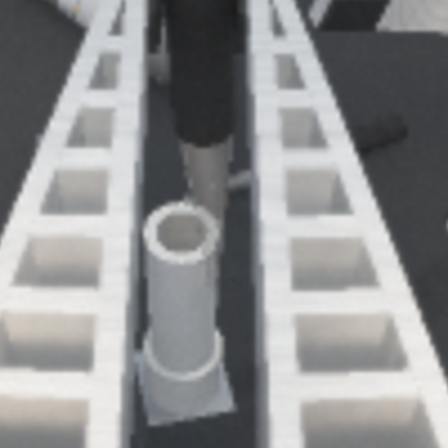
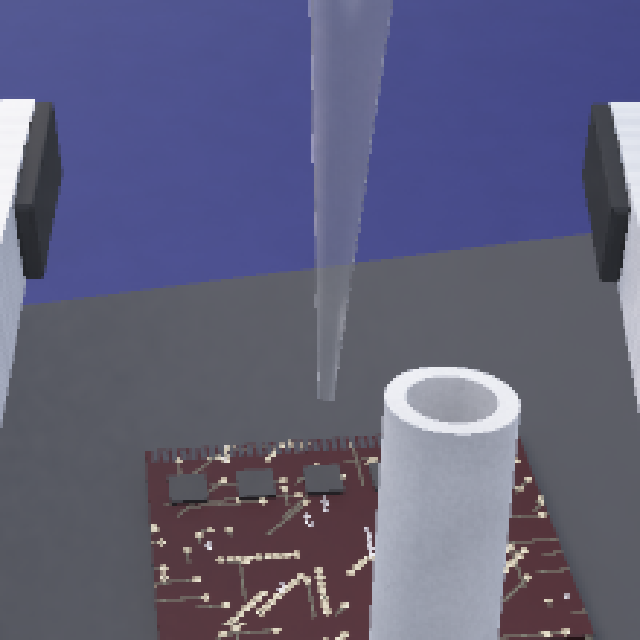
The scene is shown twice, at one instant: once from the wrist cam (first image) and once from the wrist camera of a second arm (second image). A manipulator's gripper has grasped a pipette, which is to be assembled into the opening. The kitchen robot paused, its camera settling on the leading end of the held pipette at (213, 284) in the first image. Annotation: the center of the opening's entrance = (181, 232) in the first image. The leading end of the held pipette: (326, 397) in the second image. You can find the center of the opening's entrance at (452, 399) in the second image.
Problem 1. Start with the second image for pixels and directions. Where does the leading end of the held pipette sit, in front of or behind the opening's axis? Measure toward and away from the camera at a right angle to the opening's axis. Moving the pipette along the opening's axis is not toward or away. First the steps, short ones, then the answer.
The second image: leading end at (326, 397), opening at (452, 399)
The first image: leading end at (213, 284), opening at (181, 232)
Let g be the gap along the axis, d the offset away from the second image's camera, and s the offset to the right in the second image
s ≈ -15.4 mm
In the second image it looks -1.3 mm out along the axis: 0.87 g + 0.49 d + 0.02 s = -1.3
In the first image it looks 6.6 mm across the axis (right is positive): -0.96 d - 0.29 s = 6.6
Solving: g = 0.1 mm, d = -2.2 mm
Answer: in front
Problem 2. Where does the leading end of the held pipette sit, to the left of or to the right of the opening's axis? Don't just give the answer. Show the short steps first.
Leading end at (326, 397), opening at (452, 399)
Gap along the axis ≈ 0.2 mm
Pushed straight in, it lands at (325, 399)
Its miss has a component of 125.9 px to the left
Scale that way ≈ 8.2 px/mm
Offset = 125.9 / 8.2 = 15.4 mm
Answer: left
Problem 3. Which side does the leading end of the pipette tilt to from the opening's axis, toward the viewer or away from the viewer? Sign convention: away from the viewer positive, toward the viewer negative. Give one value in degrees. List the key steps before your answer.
Leading end at (326, 397)
30 mm back along its center line: (340, 165)
If it were straight, that would be at (336, 169)
The difference has a component of 4.0 px away from the viewer
At about 3.2 px/mm, that's 4.0 / 3.2 = 1.2 mm
Its rear end leans asin(1.2 / 30) = 2° that way, so its leading end points toward the viewer
Answer: -2
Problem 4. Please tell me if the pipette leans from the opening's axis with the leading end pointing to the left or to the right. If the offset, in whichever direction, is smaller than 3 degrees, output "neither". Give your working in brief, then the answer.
Leading end at (326, 397)
30 mm back along its center line: (340, 165)
If it were straight, that would be at (336, 169)
The difference has a component of 3.3 px to the right
At about 8.61 px/mm, that's 3.3 / 8.61 = 0.4 mm
Its rear end leans asin(0.4 / 30) = 1° that way, so its leading end points to the left
Answer: neither
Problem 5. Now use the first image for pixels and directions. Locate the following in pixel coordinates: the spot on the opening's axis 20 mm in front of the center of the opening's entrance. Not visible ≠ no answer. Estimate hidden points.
(180, 177)
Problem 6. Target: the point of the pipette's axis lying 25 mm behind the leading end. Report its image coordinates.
(209, 216)
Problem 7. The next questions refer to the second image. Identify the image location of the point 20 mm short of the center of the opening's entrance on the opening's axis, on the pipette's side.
(463, 250)
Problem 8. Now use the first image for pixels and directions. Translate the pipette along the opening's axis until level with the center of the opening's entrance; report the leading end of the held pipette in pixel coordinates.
(213, 285)
